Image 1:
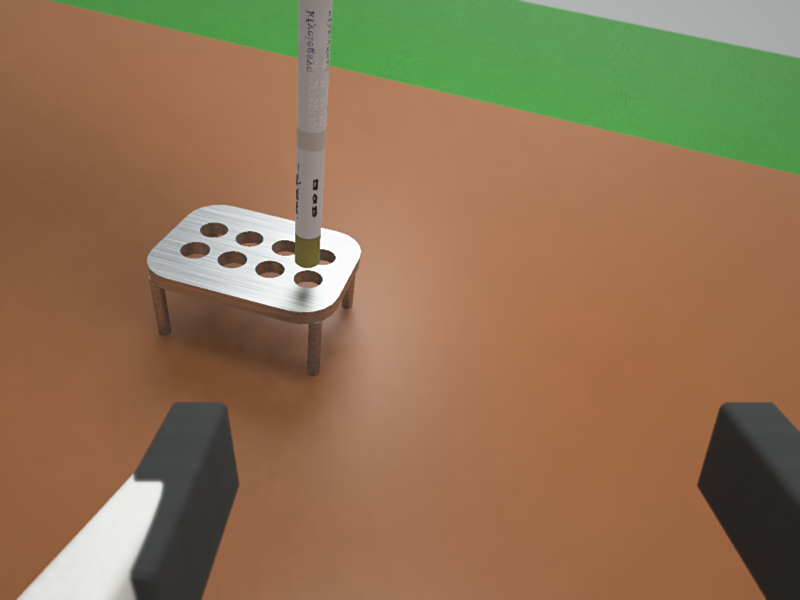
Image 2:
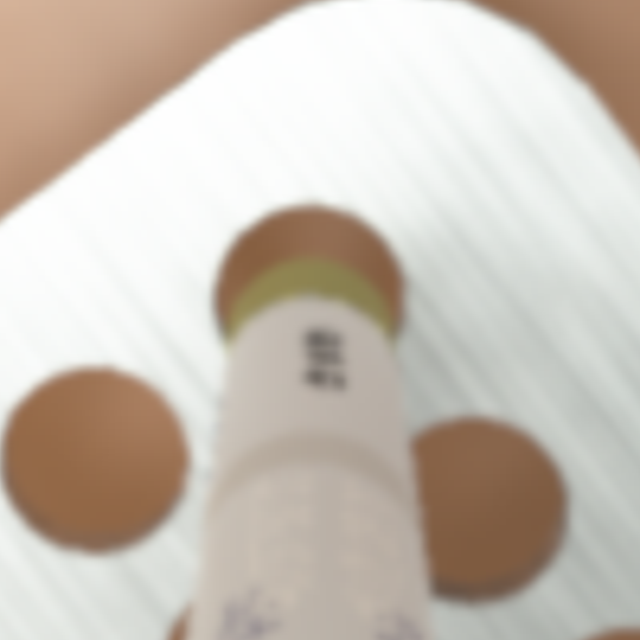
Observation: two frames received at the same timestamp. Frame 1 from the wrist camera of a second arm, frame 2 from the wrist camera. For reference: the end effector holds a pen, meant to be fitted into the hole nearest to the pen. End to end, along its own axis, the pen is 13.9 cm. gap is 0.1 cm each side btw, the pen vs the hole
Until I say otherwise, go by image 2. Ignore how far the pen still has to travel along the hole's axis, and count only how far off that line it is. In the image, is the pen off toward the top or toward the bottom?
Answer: Bottom
